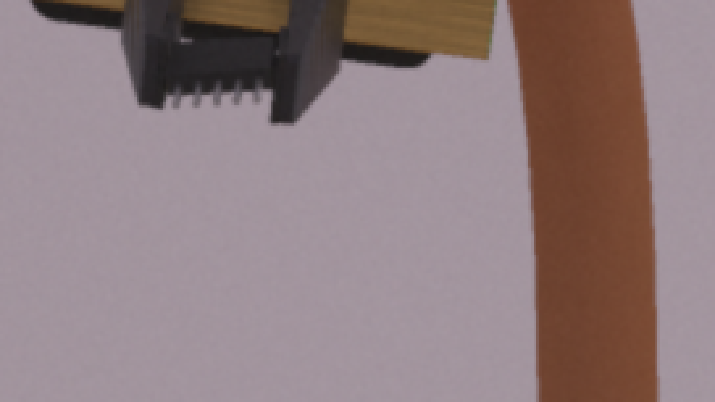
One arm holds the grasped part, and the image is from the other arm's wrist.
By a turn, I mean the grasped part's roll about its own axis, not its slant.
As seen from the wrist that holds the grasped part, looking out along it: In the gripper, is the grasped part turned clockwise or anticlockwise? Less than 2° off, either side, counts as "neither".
clockwise

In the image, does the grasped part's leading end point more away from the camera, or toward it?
toward

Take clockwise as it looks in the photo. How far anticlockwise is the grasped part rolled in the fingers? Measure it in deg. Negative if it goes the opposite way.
+13
